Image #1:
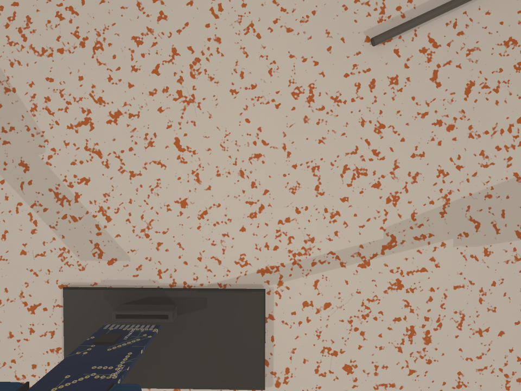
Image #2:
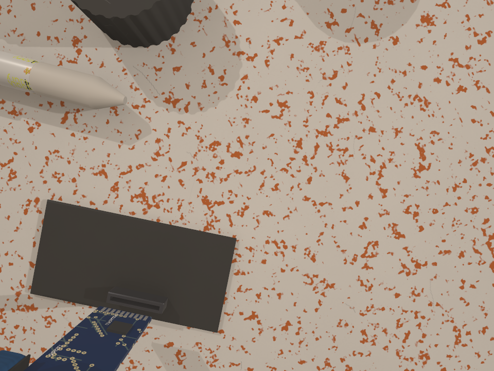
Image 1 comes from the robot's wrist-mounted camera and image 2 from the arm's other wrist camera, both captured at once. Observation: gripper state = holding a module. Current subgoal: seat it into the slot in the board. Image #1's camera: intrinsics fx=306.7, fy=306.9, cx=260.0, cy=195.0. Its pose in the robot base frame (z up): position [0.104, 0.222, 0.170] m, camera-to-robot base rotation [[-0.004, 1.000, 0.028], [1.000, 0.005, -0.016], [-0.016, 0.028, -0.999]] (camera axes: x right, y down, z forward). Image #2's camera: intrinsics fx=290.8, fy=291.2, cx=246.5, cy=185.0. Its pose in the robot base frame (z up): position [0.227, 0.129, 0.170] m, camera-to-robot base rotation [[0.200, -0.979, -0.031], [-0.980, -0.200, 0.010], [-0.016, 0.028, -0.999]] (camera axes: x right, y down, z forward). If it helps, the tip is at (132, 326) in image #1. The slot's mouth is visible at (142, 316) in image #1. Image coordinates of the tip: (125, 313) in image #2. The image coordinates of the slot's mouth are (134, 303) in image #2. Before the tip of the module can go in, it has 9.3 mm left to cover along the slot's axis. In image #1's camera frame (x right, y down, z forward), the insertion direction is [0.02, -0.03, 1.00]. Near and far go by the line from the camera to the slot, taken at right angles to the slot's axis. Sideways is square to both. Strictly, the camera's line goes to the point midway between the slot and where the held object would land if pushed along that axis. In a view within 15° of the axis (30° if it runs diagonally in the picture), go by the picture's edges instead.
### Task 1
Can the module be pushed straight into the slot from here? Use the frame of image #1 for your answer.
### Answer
Yes. It's lined up and straight, so push it straight in.
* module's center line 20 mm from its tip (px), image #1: (107, 353)
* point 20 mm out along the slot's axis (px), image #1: (120, 339)
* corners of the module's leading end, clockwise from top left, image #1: (104, 324), (160, 324), (160, 328), (104, 328)
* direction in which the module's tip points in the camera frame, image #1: [0.02, -0.03, 1.00]
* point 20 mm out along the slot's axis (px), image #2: (113, 325)
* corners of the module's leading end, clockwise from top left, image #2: (99, 305), (152, 316), (151, 320), (99, 309)
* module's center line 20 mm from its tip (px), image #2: (101, 339)
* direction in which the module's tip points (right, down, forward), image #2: [0.02, -0.03, 1.00]
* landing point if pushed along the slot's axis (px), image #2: (134, 303)
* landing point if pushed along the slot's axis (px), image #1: (142, 316)
